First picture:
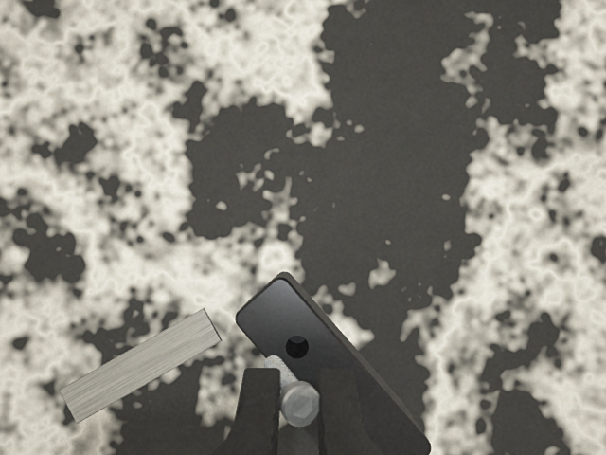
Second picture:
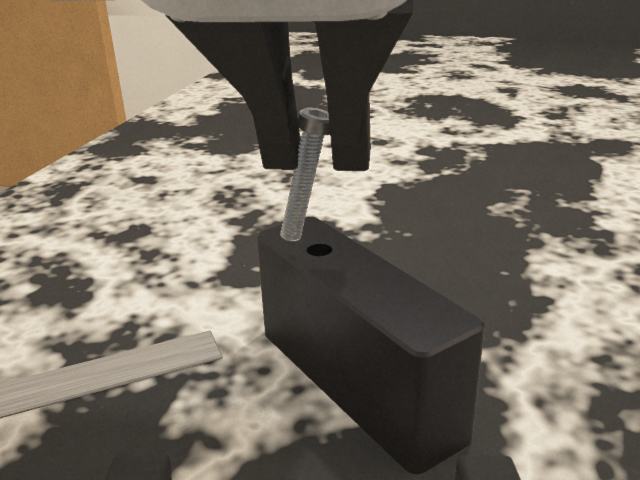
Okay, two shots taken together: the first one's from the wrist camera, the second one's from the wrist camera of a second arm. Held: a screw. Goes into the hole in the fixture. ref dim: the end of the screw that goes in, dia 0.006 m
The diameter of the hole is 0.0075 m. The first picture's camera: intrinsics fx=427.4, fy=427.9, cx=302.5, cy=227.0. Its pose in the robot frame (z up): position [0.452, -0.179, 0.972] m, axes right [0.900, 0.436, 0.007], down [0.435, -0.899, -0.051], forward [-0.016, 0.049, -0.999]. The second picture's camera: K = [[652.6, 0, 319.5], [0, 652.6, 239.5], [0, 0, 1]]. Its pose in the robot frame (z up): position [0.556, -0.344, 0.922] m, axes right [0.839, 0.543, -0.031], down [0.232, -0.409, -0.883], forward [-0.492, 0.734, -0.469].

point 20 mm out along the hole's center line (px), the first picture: [296, 363]
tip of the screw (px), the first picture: [272, 364]
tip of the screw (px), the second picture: [290, 236]
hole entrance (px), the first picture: [297, 347]

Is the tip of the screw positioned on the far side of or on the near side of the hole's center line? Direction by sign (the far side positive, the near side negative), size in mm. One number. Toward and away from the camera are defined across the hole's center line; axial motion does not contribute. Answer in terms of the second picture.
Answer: -2.7

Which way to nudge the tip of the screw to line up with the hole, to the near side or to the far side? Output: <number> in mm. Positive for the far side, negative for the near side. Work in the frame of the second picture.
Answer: 2.7
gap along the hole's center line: 6.2 mm
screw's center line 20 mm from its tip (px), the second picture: [304, 172]
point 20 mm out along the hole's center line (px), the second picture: [317, 185]
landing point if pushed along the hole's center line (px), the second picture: [291, 255]

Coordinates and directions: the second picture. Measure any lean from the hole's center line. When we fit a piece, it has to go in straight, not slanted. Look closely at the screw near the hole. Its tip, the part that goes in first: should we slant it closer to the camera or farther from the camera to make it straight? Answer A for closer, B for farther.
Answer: A
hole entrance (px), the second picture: [319, 249]
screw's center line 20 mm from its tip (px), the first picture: [286, 384]
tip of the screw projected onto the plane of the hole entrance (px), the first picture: [273, 359]
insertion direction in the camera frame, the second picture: [0.03, 0.88, 0.47]
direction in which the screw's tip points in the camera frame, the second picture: [-0.21, 0.85, 0.49]

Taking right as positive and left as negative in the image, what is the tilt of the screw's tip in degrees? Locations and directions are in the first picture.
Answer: -14°
